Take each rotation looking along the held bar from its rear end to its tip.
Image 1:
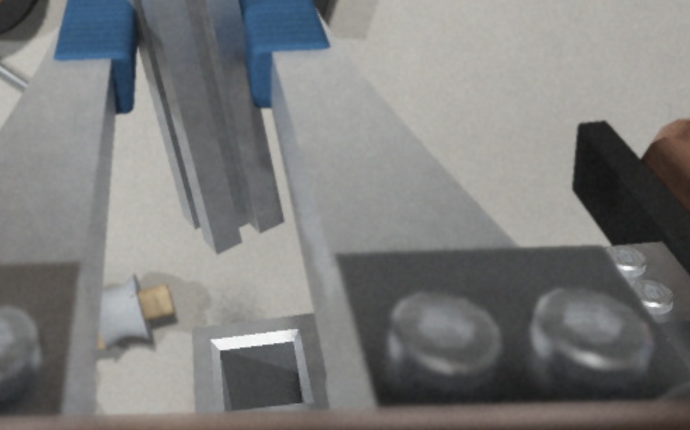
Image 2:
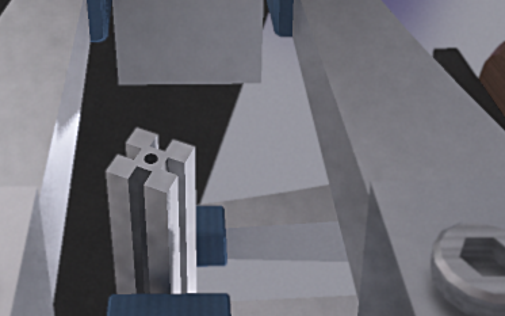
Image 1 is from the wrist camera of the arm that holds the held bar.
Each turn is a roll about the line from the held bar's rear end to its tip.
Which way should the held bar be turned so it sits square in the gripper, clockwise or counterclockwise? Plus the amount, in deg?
clockwise, 24°
